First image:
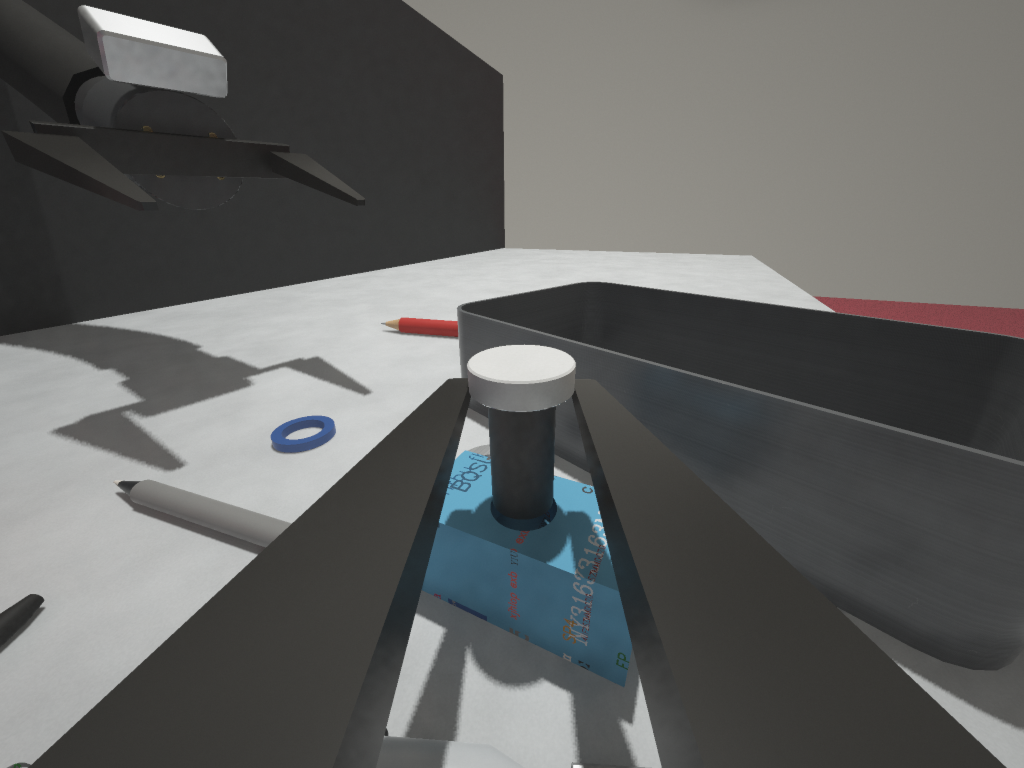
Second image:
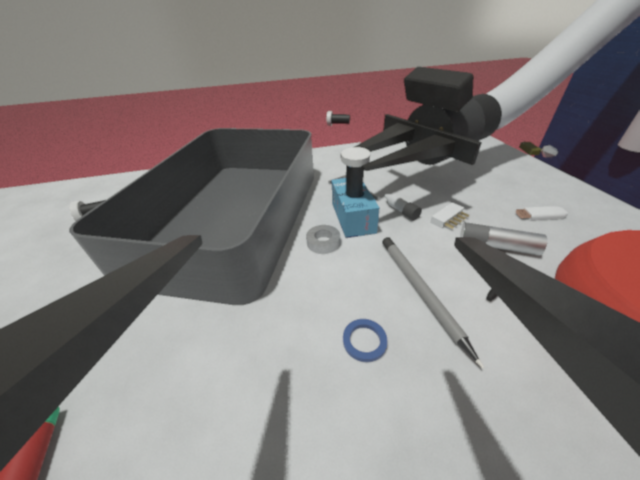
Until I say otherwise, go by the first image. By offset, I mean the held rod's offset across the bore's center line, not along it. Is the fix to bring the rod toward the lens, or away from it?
Toward the lens, 2 mm.
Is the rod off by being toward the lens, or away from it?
Away from the lens, 2 mm.
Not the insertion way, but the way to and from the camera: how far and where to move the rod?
2 mm closer to the camera
